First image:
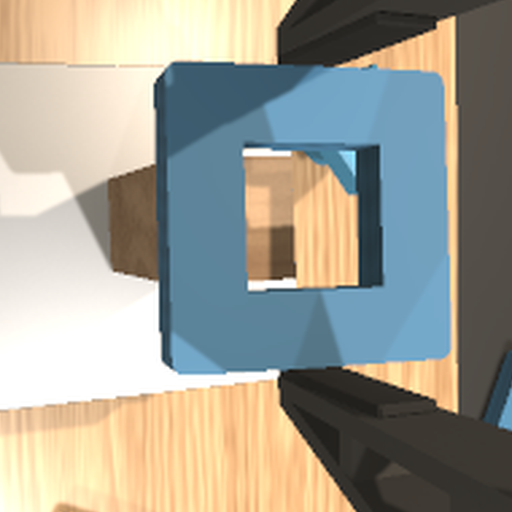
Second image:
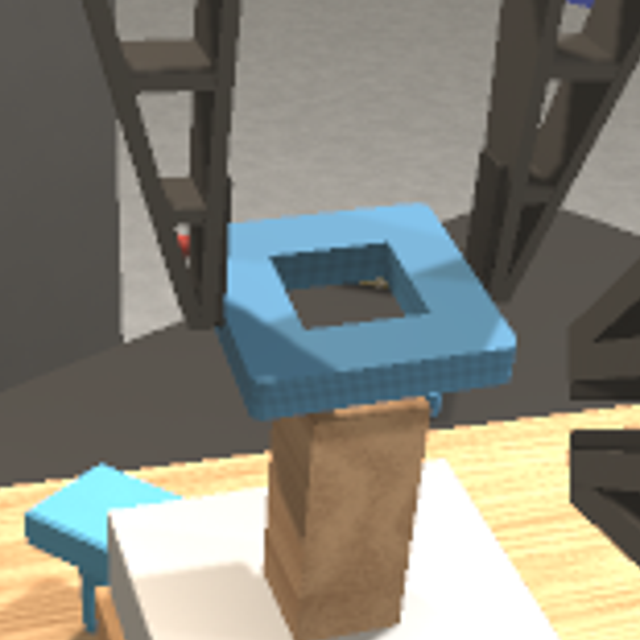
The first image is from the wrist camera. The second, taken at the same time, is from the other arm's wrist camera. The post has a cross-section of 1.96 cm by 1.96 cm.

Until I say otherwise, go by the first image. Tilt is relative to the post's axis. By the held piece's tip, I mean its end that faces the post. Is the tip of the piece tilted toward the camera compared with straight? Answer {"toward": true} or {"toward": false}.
{"toward": false}

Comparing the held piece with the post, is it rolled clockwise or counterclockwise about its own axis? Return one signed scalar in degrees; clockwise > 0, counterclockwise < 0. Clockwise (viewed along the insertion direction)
2

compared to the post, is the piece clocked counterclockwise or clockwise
clockwise

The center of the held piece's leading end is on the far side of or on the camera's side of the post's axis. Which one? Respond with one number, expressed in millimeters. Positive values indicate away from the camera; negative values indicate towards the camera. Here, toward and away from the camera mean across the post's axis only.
6

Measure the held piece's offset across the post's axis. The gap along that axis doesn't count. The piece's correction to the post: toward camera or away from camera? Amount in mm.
Toward camera, 6 mm.
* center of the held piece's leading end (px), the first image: (294, 219)
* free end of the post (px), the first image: (236, 219)
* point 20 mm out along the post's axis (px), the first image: (294, 217)
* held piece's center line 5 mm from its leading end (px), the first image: (308, 217)
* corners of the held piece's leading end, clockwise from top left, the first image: (152, 73), (416, 83), (424, 352), (160, 369)
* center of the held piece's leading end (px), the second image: (344, 321)
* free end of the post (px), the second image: (352, 380)
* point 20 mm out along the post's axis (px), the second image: (363, 273)
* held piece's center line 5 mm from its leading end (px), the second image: (347, 296)
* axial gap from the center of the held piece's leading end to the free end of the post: 7 mm
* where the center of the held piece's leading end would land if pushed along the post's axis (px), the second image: (341, 358)
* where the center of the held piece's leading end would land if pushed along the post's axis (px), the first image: (274, 219)
